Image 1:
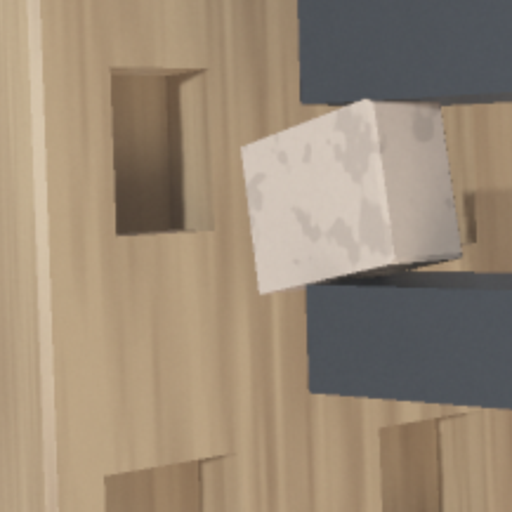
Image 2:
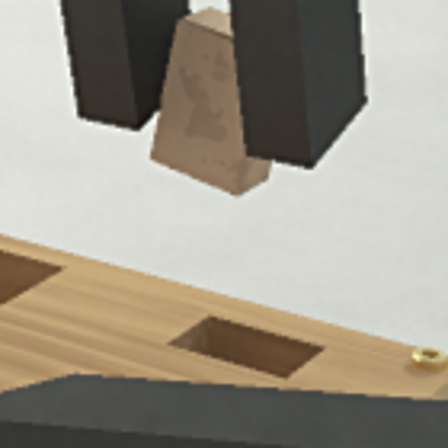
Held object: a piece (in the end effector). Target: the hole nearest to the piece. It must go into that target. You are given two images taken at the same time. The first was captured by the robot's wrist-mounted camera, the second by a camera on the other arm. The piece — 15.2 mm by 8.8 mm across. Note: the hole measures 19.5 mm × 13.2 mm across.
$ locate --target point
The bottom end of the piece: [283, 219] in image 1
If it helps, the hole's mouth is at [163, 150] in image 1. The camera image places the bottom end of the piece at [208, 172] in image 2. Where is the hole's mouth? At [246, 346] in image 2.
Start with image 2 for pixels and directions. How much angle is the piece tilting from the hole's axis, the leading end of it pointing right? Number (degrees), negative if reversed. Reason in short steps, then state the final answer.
Leading end at [208, 172]
10 mm back along its center line: [221, 109]
If it were straight, that would be at [211, 106]
The difference has a component of 10.3 px right
At about 7.01 px/mm, that's 10.3 / 7.01 = 1.5 mm
Its rear end leans asin(1.5 / 10) = 9° that way, so its leading end points left
=> -9
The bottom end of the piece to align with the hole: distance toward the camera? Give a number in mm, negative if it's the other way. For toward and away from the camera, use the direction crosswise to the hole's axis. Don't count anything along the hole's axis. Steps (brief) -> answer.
Image 2: leading end at [208, 172], hole at [246, 346]
Image 1: leading end at [283, 219], hole at [163, 150]
Let g be the gap along the axis, d the offset away from image 2's camera, and s the offset to the right in image 2
s ≈ -7.1 mm
In image 2 it looks 24.5 mm out along the axis: 0.91 g + 0.41 d = 24.5
In image 1 it looks 11.6 mm out along the axis: 0.49 g - 0.8 d - 0.35 s = 11.6
Solving: g = 25.1 mm, d = 4.0 mm
=> 4.0
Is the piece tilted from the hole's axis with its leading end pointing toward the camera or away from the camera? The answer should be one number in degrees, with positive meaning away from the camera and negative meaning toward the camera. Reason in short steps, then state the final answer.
Leading end at [208, 172]
10 mm back along its center line: [221, 109]
If it were straight, that would be at [211, 106]
The difference has a component of 1.5 px toward the camera
At about 2.18 px/mm, that's 1.5 / 2.18 = 0.7 mm
Its rear end leans asin(0.7 / 10) = 4° that way, so its leading end points away from the camera
=> 4
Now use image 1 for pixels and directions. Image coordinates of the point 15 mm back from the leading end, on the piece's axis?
[368, 193]
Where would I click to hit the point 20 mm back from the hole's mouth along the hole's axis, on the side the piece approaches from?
[257, 143]
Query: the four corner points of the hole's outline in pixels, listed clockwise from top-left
[110, 66], [208, 68], [214, 230], [116, 236]
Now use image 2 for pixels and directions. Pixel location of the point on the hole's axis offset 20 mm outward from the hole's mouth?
[254, 218]
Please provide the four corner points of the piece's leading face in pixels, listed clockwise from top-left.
[152, 161], [179, 147], [263, 182], [237, 197]
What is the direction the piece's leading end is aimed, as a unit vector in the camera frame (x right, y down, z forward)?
[-0.17, 0.92, 0.36]
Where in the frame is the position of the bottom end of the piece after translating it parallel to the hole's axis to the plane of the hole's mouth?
[199, 331]
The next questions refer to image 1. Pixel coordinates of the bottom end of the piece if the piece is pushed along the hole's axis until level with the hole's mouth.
[163, 219]
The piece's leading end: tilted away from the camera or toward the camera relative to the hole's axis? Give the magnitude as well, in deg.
0°
